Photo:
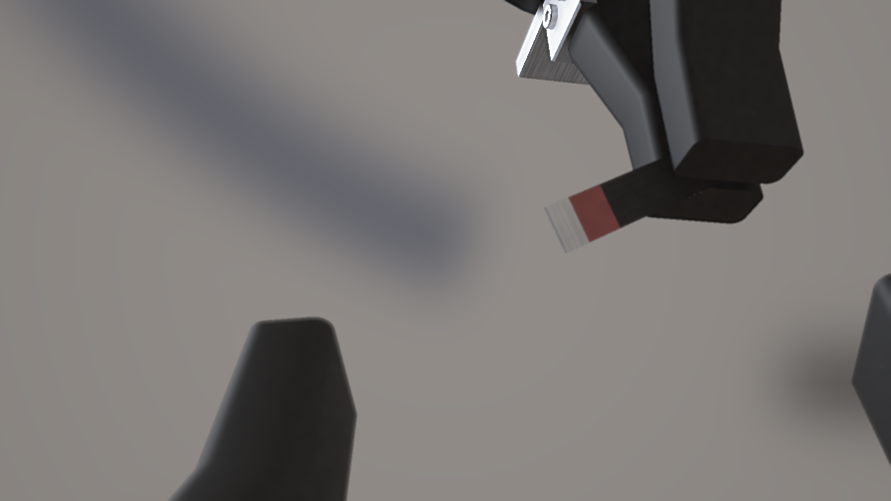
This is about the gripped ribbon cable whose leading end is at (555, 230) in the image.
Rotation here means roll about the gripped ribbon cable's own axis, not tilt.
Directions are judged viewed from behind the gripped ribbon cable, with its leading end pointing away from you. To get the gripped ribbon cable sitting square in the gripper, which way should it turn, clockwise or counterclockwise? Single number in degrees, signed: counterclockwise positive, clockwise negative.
-18
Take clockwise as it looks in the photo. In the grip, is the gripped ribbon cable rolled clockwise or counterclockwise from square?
clockwise
